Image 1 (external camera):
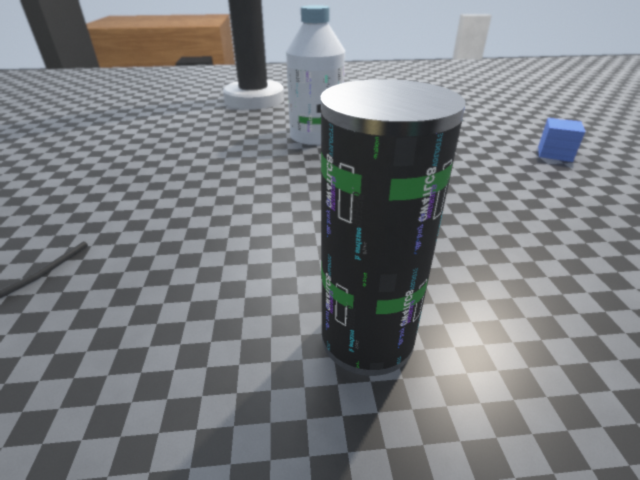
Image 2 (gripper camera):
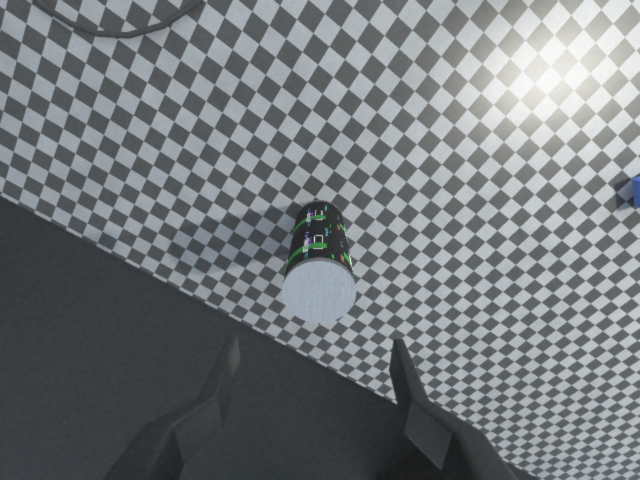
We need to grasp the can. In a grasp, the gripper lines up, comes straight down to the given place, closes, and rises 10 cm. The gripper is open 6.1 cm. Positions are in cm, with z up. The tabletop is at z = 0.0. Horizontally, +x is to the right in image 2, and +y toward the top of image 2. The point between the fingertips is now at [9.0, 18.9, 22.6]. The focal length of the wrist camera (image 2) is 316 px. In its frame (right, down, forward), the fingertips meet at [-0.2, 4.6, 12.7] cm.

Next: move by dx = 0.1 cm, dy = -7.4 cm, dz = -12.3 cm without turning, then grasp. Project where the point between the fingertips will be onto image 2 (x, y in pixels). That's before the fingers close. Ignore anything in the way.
[319, 311]

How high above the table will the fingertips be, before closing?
10.3 cm

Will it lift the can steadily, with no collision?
No
